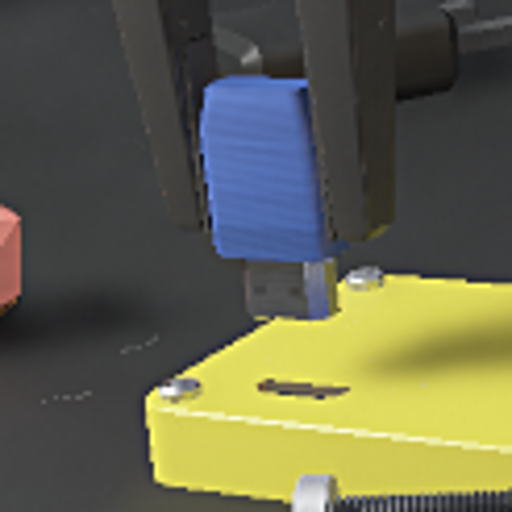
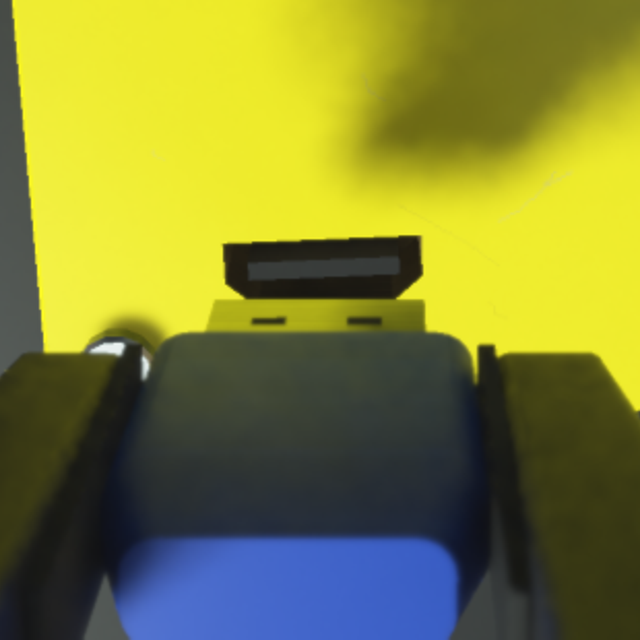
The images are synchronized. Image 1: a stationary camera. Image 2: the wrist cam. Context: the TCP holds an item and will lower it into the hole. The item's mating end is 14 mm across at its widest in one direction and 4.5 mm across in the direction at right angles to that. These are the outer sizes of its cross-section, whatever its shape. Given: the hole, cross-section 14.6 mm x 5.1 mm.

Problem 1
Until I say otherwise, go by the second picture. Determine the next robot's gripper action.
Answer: It's lined up and straight, so slide it straight in.
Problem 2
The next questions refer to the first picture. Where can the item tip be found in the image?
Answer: (290, 315)
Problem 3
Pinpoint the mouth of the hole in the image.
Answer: (299, 389)
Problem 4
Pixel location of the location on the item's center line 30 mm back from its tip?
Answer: (263, 107)
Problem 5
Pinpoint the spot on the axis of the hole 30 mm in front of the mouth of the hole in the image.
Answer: (277, 184)
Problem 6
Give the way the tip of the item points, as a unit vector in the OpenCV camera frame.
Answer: [0.12, 0.97, 0.19]
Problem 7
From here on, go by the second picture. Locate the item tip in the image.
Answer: (320, 329)
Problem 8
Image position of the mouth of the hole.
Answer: (323, 272)
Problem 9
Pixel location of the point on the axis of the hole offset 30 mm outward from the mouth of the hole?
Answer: (315, 456)
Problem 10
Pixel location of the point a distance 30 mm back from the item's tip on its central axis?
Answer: (292, 559)
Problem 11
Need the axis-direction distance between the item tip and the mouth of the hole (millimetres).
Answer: 11.0 mm
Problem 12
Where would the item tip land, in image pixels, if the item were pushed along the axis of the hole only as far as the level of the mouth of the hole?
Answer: (322, 273)
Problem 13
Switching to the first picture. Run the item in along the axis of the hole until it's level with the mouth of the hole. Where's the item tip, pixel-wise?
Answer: (298, 389)
